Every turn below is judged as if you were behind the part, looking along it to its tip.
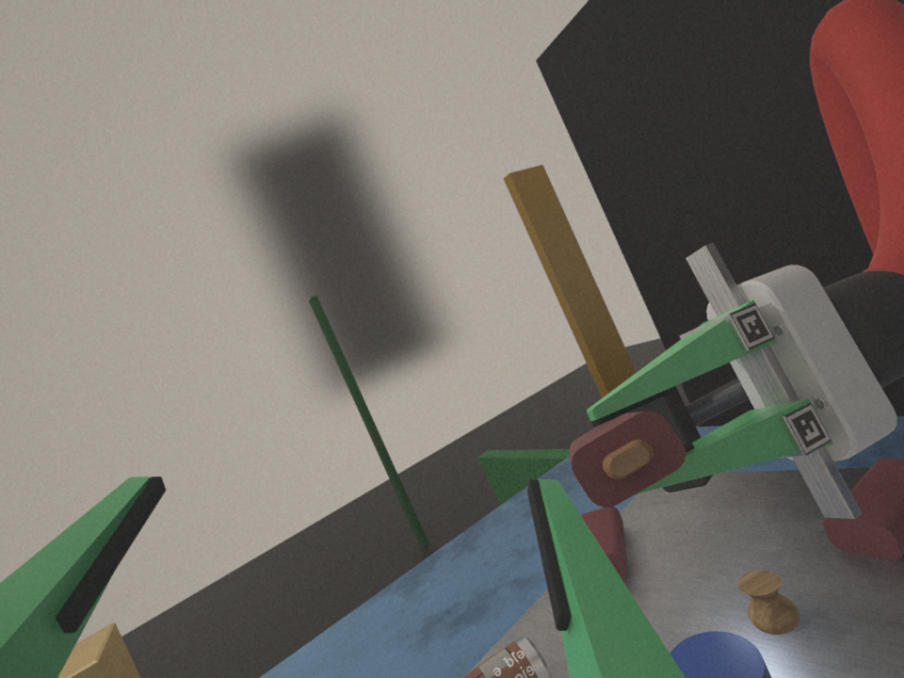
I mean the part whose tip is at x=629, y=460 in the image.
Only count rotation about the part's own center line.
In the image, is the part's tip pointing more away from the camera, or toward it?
toward

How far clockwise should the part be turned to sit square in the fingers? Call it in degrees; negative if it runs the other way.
-9
